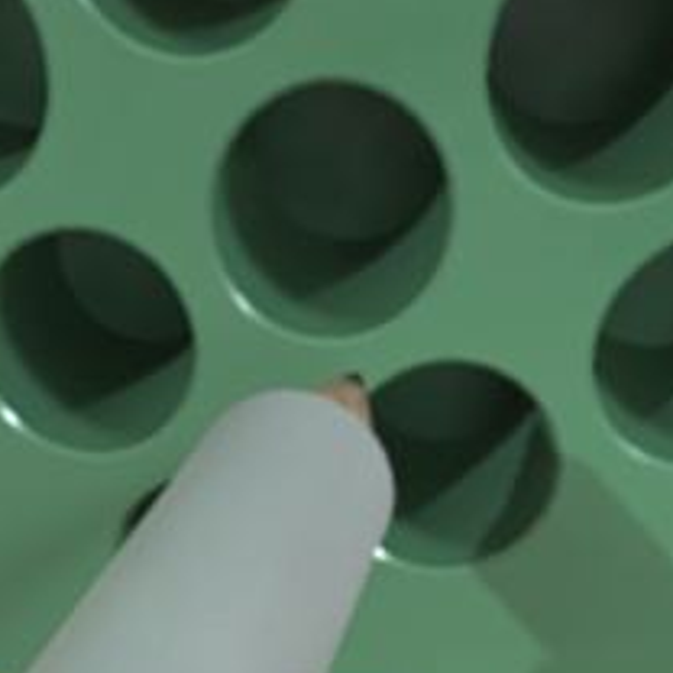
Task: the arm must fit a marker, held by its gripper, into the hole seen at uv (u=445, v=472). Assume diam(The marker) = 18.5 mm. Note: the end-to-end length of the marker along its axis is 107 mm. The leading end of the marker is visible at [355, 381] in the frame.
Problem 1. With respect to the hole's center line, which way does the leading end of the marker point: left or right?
right
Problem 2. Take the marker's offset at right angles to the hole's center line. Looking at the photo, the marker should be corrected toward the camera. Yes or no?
No
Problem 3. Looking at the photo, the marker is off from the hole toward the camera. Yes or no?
Yes
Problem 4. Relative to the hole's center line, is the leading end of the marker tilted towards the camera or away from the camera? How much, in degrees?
0.9 degrees away
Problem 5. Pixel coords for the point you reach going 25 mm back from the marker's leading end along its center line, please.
[305, 468]
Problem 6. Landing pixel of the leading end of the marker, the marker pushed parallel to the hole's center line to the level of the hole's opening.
[360, 346]
